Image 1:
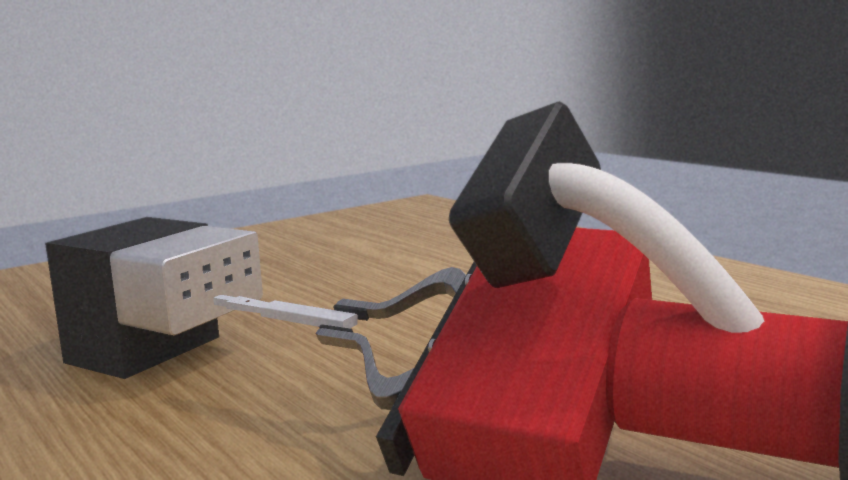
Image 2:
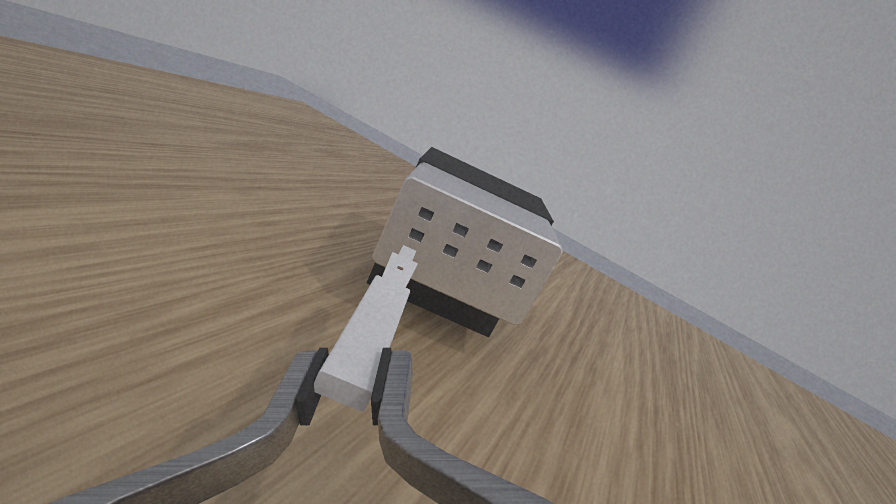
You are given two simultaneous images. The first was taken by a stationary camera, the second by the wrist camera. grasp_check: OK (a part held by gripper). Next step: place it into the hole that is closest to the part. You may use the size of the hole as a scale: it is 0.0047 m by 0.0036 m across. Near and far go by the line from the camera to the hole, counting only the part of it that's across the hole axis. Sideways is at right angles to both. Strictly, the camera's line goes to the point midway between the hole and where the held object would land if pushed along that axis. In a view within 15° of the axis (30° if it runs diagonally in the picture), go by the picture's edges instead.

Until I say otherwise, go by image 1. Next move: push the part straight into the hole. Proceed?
Yes. It's lined up and straight, so push it straight in.
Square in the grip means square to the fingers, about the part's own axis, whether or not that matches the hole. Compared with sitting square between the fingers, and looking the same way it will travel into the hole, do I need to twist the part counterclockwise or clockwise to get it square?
counterclockwise
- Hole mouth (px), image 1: (186, 294)
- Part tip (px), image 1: (217, 299)
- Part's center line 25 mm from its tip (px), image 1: (262, 307)
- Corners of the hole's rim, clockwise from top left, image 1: (182, 292), (190, 289), (191, 296), (183, 299)
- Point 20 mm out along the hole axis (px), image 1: (220, 300)
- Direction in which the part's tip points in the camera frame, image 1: [-0.85, -0.09, 0.51]
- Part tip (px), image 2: (408, 252)
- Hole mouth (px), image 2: (416, 235)
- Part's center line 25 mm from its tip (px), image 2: (392, 284)
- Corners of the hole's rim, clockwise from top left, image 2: (412, 227), (424, 233), (420, 242), (408, 236)
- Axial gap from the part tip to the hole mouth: 18.0 mm
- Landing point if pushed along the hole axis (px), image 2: (416, 235)
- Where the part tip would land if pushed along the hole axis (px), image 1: (186, 294)
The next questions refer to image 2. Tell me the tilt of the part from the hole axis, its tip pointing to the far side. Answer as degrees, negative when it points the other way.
0
